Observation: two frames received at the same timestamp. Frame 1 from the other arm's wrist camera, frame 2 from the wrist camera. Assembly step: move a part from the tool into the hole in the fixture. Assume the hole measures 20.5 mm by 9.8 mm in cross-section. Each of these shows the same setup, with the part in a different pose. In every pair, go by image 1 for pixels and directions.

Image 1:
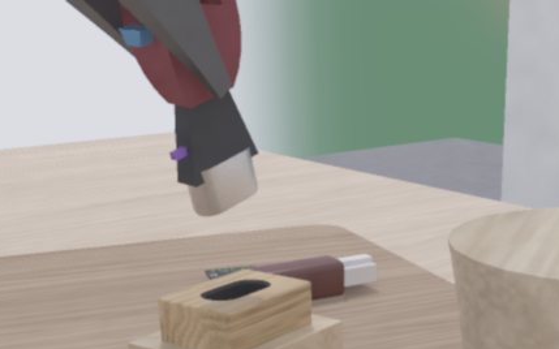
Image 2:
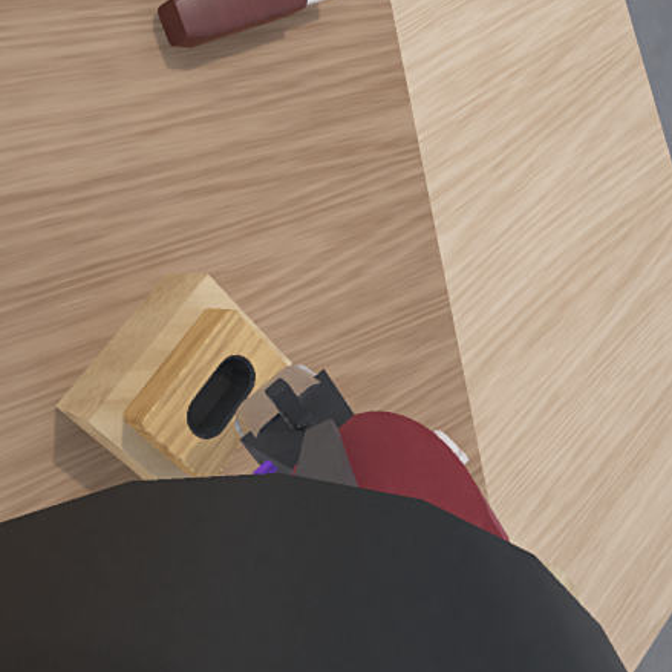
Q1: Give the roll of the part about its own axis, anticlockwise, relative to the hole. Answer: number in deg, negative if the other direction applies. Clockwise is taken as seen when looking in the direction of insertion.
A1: -7.1
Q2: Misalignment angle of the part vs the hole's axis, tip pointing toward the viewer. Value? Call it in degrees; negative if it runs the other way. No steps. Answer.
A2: -12.0
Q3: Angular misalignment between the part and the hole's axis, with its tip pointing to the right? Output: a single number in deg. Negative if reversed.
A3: 9.9
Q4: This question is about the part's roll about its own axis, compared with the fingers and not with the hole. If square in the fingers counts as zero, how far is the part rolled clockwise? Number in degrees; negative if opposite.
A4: 0.0
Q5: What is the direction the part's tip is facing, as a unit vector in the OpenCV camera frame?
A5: [0.14, 0.81, 0.57]

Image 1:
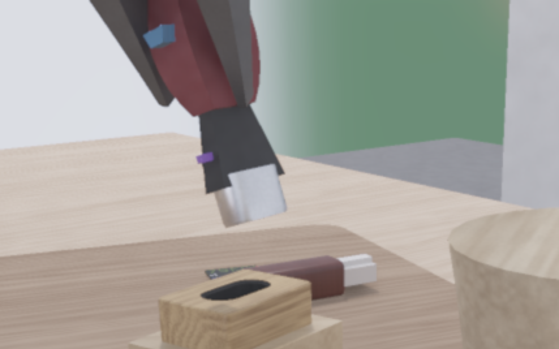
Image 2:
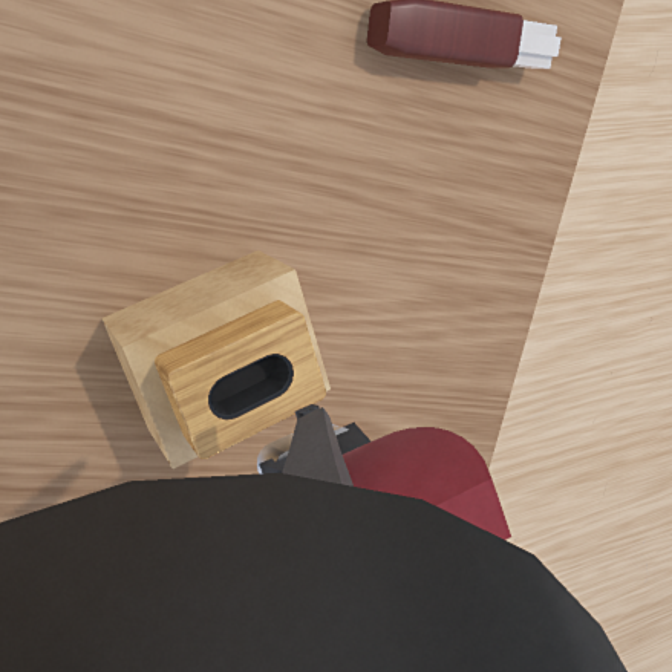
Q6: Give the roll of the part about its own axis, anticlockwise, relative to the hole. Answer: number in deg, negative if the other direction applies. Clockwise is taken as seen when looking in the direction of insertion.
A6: -4.0
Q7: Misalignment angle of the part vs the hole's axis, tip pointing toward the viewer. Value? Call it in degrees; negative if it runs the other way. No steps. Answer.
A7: 12.8
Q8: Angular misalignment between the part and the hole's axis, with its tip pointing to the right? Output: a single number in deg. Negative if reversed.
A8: 13.9
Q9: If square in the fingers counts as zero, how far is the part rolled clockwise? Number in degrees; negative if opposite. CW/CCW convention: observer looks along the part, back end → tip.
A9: 20.1
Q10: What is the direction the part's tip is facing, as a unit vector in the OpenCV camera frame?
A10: [0.27, 0.95, 0.19]

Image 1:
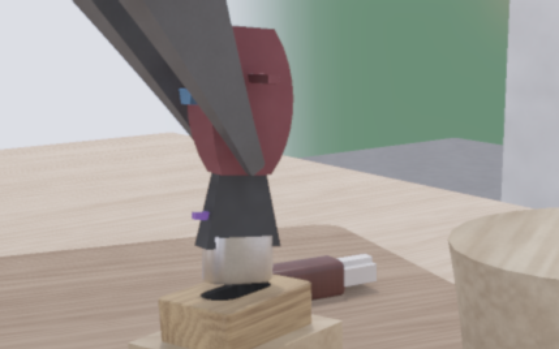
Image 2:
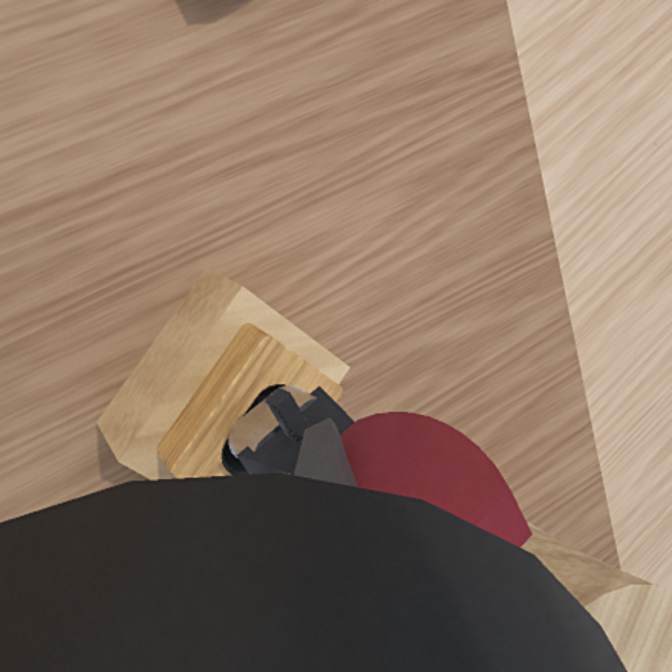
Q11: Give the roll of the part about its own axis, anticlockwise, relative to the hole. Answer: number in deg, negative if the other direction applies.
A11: -21.5
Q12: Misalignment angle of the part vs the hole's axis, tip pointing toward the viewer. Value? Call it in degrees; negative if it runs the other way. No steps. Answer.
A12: 4.7
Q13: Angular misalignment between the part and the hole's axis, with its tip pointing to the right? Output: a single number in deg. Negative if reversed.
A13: -4.0
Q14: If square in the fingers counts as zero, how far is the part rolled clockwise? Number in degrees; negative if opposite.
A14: 5.1
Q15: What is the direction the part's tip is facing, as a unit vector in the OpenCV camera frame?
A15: [-0.06, 0.96, 0.29]
